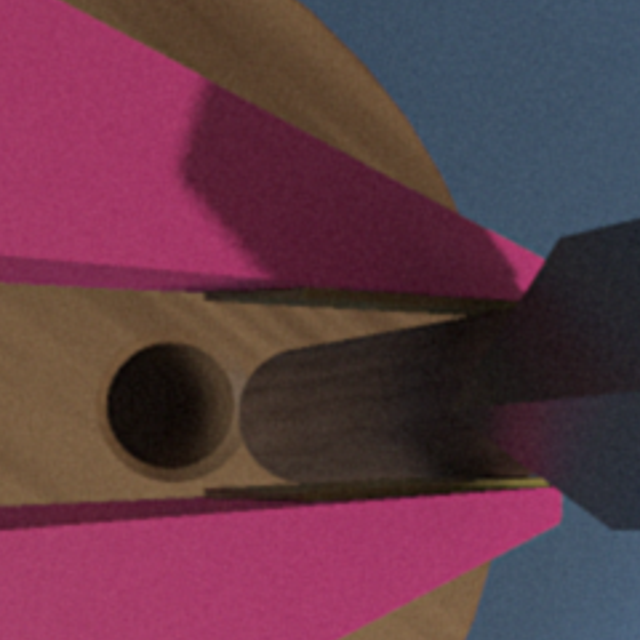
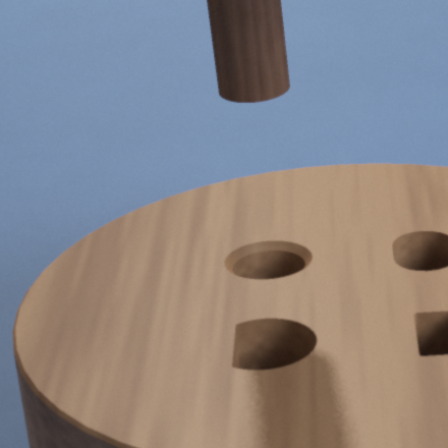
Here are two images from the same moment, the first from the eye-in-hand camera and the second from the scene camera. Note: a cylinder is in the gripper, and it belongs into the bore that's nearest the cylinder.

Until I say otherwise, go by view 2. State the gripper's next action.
Swing the cylinder's rear end 2.2° farther from the camera, pivoting on its leading end. Shift the cylinder 1.6 mm closer to the camera. Then push it straight in.
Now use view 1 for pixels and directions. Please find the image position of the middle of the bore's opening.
[175, 405]
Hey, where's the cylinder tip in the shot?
[305, 415]
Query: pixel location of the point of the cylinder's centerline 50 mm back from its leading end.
[546, 388]
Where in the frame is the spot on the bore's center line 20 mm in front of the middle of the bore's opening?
[240, 405]
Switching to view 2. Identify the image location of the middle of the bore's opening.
[268, 259]
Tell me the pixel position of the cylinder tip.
[254, 89]
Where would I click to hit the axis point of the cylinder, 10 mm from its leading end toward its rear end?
[248, 37]
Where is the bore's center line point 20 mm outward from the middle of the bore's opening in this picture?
[260, 162]
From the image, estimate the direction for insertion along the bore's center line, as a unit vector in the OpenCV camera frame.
[0.03, 0.90, 0.43]
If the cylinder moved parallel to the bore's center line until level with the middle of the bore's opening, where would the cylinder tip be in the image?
[268, 255]
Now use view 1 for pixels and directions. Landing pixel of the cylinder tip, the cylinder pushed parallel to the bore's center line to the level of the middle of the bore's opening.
[187, 413]
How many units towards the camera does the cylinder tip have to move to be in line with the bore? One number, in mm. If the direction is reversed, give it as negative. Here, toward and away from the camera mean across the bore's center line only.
1.3
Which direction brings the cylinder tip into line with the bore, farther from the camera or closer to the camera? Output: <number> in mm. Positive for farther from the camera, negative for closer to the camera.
-1.3
